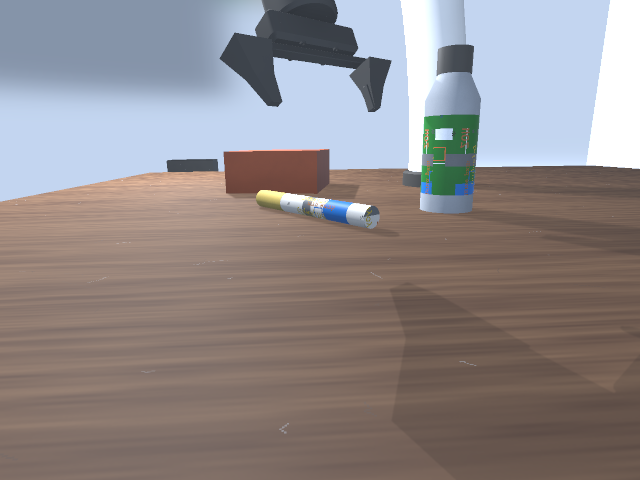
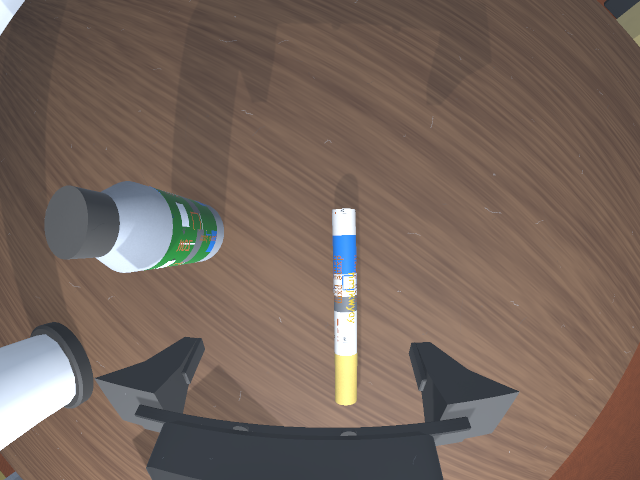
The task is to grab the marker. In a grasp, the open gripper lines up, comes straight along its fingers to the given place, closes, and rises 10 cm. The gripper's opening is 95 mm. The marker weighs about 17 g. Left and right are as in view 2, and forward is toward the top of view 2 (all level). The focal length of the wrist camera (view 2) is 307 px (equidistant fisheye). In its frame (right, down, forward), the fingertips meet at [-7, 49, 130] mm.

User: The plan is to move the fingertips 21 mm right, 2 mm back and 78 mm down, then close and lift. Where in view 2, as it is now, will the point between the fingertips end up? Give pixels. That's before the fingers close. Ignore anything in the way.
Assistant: [343, 314]

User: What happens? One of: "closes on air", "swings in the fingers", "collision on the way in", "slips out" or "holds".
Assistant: holds
